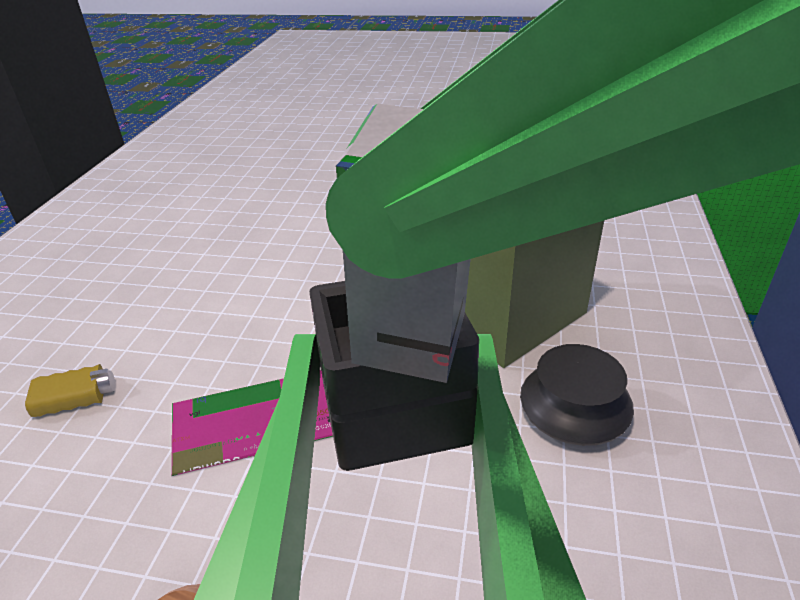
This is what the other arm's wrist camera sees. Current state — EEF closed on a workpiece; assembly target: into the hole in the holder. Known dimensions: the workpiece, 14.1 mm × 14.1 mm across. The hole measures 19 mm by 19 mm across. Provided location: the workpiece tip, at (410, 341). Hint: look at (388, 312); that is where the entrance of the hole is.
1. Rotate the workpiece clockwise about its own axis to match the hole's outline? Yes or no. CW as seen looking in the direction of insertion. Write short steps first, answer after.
Across its leading end, its midline runs from (371, 334) to (449, 349)
Matched to the hole, that would run from (370, 348) to (448, 335)
So it's rolled about 28° clockwise
Answer: No
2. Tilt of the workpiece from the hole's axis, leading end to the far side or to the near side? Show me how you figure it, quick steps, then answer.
If it were straight, the workpiece would be seen about 52° from end-on
It's seen about 42° from end-on
Its tail end leans 52 - 42 = 10° to the near side, so its leading end points to the far side
Answer: Far side
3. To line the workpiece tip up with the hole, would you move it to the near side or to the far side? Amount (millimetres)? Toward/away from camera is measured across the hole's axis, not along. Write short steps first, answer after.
Leading end at (410, 341), hole at (388, 312)
Gap along the axis ≈ 1.7 mm
Pushed straight in, it lands at (410, 350)
Its miss has a component of 38.8 px to the near side
Scale that way ≈ 3.72 px/mm
Offset = 38.8 / 3.72 = 10.4 mm
Answer: 10.4 mm to the far side
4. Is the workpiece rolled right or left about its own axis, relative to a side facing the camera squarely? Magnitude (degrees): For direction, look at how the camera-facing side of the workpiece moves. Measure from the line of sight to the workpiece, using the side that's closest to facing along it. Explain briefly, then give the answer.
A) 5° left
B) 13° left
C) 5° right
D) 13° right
Across its leading end, its midline runs from (371, 334) to (449, 349)
Square to the camera, that would run from (370, 340) to (450, 342)
So it's rolled about 13° left
Answer: B
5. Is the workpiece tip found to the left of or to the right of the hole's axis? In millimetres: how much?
3.2 mm right
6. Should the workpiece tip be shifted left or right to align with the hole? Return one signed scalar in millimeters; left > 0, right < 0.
3.2
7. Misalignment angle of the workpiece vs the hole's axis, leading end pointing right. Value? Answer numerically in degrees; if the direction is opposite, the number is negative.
-2
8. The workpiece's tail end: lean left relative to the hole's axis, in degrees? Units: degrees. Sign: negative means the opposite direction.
-2
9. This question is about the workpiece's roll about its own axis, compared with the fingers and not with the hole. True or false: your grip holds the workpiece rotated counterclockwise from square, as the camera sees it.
True
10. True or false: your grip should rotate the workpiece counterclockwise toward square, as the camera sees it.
False
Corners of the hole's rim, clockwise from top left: (325, 292), (428, 275), (459, 336), (340, 357)
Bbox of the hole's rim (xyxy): [325, 275, 459, 357]
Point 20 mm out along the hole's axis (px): (381, 203)
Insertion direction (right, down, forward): [0.04, 0.83, 0.56]
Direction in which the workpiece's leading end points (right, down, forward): [0.00, 0.72, 0.70]
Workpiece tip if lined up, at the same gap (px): (388, 304)
